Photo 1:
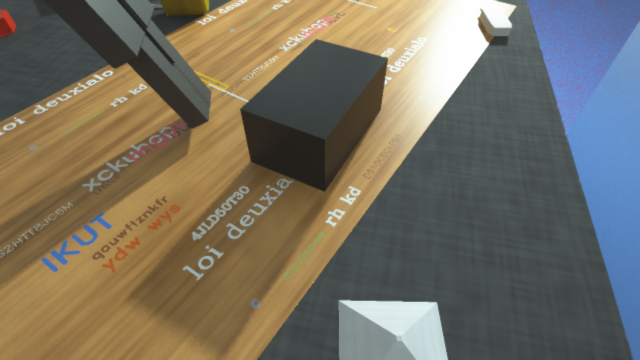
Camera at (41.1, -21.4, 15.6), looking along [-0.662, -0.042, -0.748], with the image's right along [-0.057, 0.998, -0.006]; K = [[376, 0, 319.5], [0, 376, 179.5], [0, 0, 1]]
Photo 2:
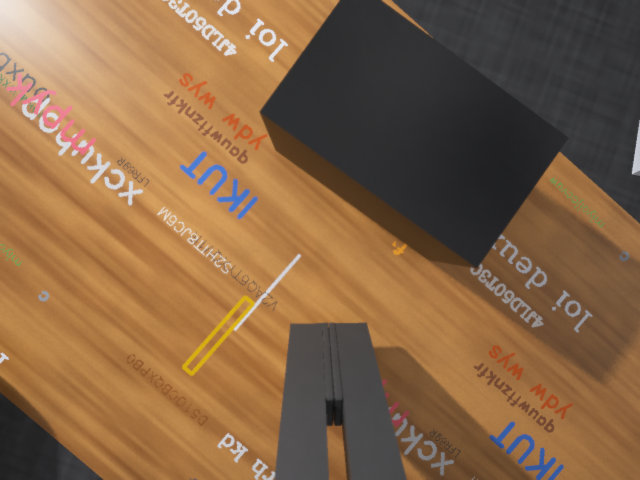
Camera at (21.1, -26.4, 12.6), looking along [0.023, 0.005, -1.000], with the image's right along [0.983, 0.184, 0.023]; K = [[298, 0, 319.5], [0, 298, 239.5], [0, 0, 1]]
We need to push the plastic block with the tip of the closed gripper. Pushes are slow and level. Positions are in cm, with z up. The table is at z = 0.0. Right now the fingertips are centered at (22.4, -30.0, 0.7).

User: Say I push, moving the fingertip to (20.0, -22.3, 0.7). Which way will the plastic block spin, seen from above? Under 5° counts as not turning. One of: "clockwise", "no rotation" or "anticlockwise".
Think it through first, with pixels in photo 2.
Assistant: The push goes from (328, 334) to (304, 135).
In photo 2, it goes mostly up.
The center of mass is at (397, 145). Projected to the push's height, it's at (389, 154).
The push's line passes left of the center of mass.
Pushing up, left of the center of mass, turns it clockwise.
Answer: clockwise
